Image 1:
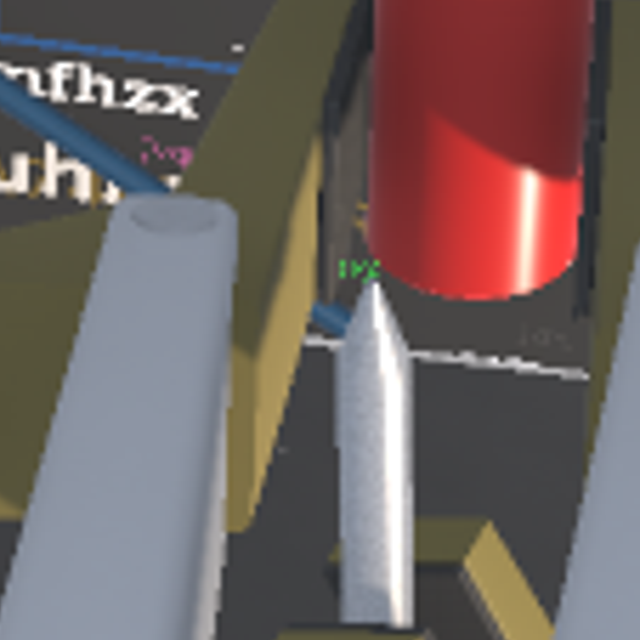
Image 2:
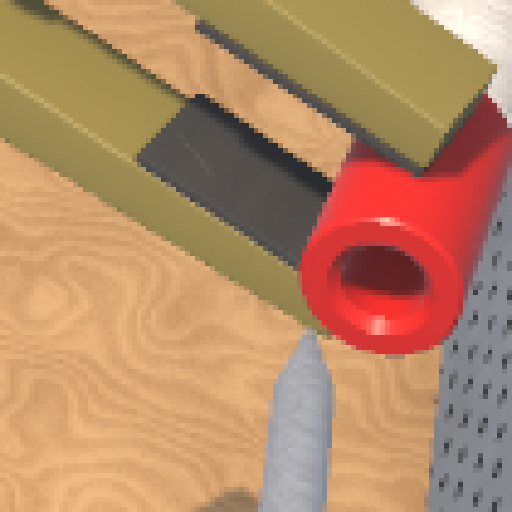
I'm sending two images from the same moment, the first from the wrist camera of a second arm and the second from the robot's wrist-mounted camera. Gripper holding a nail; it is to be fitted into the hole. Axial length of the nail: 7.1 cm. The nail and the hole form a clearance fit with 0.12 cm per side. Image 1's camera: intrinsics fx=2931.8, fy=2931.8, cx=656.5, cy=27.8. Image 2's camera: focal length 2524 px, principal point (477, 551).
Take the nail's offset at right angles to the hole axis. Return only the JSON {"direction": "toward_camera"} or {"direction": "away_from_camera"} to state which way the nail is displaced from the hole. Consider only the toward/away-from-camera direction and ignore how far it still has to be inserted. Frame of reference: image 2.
{"direction": "away_from_camera"}
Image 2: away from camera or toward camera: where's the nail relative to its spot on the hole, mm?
away from camera, 6.5 mm
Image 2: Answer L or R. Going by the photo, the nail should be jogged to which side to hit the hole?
R
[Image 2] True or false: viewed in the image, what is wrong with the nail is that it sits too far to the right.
False
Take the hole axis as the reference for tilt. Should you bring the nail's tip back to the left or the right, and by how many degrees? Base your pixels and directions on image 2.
The right, 11°
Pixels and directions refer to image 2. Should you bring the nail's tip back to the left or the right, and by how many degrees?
The right, 11°
